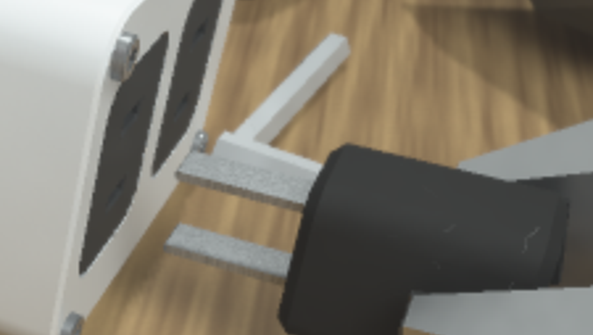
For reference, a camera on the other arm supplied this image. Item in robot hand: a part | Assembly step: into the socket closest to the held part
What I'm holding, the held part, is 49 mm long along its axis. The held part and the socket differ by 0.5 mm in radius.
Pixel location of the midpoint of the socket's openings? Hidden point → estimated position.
(124, 156)
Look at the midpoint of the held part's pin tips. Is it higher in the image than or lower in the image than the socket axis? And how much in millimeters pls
lower, 4.0 mm
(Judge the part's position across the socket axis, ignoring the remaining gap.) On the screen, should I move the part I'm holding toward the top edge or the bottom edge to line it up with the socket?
top
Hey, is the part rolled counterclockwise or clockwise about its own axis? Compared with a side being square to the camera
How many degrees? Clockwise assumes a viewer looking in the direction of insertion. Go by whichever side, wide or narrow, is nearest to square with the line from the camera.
counterclockwise, 34 degrees
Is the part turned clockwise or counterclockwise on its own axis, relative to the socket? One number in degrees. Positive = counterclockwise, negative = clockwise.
3
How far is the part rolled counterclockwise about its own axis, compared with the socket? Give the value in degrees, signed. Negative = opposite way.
3
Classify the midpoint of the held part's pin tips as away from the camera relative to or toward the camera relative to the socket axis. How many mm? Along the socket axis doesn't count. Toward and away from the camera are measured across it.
away, 7.2 mm
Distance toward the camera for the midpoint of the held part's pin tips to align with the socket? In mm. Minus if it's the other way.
7.2
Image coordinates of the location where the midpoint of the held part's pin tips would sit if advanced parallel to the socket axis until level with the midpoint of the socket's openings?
(124, 185)
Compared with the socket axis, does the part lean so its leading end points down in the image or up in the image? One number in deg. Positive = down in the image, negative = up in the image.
2
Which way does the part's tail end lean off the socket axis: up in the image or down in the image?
up
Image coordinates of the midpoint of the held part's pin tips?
(175, 201)
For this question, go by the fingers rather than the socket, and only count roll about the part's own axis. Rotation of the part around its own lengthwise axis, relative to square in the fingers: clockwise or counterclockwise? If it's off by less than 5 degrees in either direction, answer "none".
clockwise
